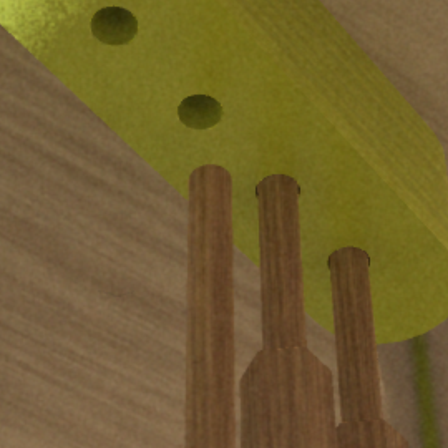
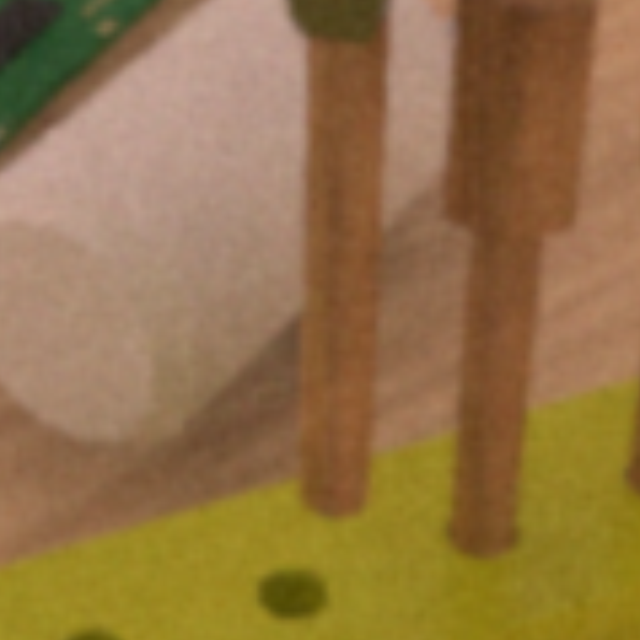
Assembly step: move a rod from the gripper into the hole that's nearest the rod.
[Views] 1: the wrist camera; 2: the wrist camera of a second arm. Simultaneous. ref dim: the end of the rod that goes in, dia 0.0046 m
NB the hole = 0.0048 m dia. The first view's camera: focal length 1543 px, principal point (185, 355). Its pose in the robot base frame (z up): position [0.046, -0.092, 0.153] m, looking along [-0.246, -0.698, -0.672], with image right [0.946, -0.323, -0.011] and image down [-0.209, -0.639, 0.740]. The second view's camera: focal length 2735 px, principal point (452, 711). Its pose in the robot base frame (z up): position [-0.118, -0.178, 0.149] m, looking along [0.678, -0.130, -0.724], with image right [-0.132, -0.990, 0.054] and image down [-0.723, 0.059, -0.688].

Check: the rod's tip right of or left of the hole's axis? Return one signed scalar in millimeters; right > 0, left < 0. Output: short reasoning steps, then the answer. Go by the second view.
Tip at (334, 499), hole at (293, 592)
Gap along the axis ≈ 7.8 mm
Pushed straight in, it lands at (331, 587)
Its miss has a component of 38.0 px right
Scale that way ≈ 15.05 px/mm
Offset = 38.0 / 15.05 = 2.5 mm
Answer: +2.5
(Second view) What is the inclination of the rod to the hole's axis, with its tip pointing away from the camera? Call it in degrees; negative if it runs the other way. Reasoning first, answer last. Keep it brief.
Tip at (334, 499)
30 mm back along its center line: (346, 105)
If it were straight, that would be at (346, 105)
The difference has a component of 0.0 px away from the camera
At about 10.12 px/mm, that's 0.0 / 10.12 = 0.0 mm
Its back end leans asin(0.0 / 30) = 0° that way
Answer: 0
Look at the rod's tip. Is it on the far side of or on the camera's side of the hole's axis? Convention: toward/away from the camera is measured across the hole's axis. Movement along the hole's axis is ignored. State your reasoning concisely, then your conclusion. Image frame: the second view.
The second view: tip at (334, 499), hole at (293, 592)
The first view: tip at (210, 177), hole at (199, 113)
Let g be the gap along the axis, d the offset away from the second view's camera, and s the offset to the right in the second view
s ≈ 2.5 mm
In the second view it looks 6.0 mm out along the axis: 0.72 g + 0.7 d - 0.01 s = 6.0
In the first view it looks 1.1 mm across the axis (right is positive): 0.98 d + 0.21 s = 1.1
Solving: g = 7.8 mm, d = 0.6 mm
Answer: Far side
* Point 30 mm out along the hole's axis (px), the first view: (198, 315)
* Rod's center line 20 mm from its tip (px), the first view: (210, 315)
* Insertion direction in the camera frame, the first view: [0.01, -0.74, 0.67]
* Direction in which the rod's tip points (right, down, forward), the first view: [0.01, -0.74, 0.67]
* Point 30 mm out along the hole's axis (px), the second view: (299, 223)
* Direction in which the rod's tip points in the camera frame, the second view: [-0.05, 0.69, 0.72]
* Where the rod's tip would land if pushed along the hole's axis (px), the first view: (210, 130)
